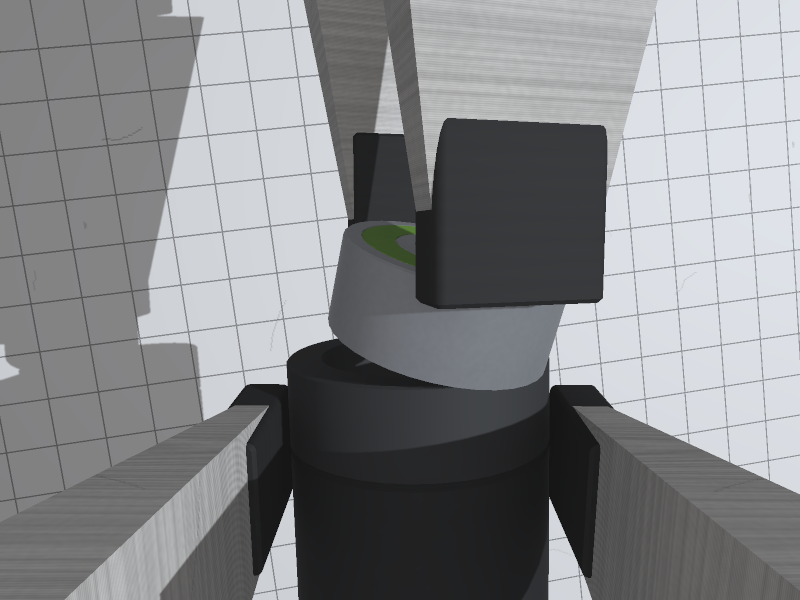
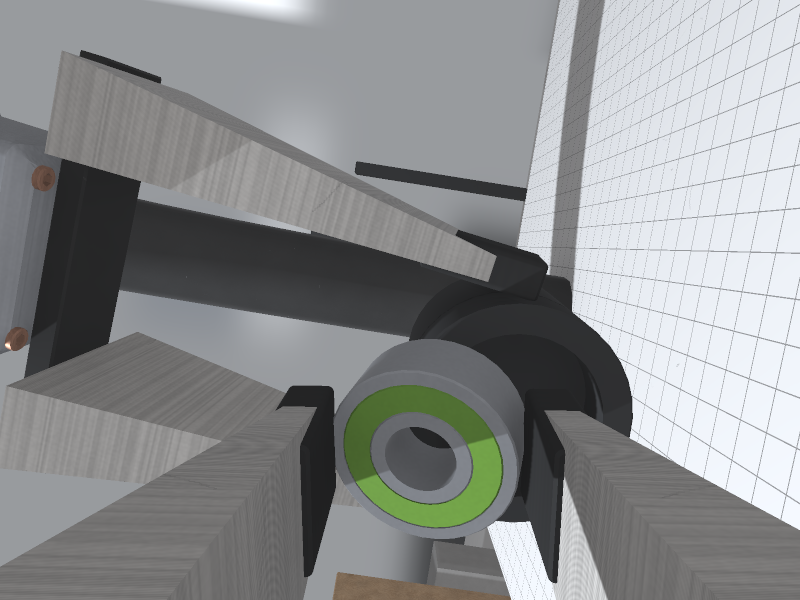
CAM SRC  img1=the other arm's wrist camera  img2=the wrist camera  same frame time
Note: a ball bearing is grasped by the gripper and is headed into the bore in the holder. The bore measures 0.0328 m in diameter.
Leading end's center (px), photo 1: (436, 335)
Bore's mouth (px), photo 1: (416, 352)
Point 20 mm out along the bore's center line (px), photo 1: (414, 235)
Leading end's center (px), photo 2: (438, 419)
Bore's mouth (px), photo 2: (516, 417)
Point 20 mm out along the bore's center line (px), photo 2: (535, 463)
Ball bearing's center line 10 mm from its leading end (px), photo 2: (424, 450)
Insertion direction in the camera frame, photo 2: [0.04, -0.18, 0.98]
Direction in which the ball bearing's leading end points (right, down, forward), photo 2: [0.29, -0.33, 0.90]
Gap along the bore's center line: 5.6 mm
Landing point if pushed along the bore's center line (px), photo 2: (437, 408)
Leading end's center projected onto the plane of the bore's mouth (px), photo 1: (437, 373)
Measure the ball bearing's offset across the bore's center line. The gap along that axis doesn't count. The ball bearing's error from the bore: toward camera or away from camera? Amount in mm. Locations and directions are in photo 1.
Toward camera, 14.8 mm.
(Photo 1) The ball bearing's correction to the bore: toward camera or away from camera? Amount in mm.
Away from camera, 14.8 mm.
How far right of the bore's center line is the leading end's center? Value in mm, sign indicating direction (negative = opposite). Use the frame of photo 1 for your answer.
3.2
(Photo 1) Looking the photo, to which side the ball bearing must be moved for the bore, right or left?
Left
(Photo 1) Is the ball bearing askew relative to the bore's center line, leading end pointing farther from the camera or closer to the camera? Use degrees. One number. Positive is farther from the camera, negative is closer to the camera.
11
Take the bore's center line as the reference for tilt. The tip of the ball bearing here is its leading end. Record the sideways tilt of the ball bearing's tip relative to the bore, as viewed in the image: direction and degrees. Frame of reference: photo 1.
Left, 14°
